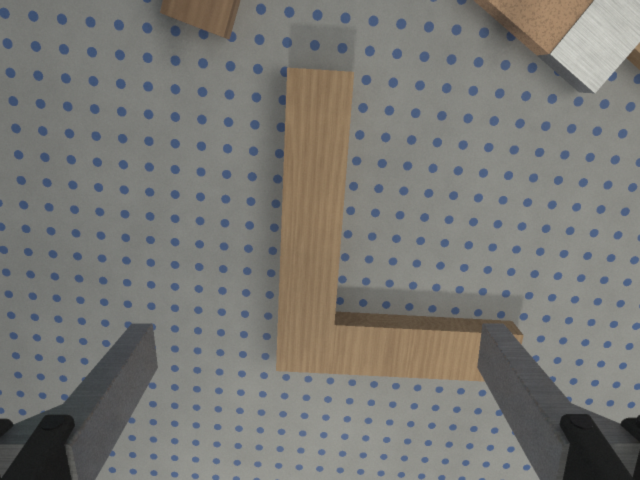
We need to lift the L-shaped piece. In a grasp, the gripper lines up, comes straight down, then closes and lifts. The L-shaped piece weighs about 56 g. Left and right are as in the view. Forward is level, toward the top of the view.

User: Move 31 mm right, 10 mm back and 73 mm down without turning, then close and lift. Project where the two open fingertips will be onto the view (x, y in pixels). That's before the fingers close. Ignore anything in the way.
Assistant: (271, 284) and (494, 284)

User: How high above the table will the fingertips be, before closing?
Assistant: 9 mm

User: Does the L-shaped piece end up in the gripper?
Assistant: Yes.
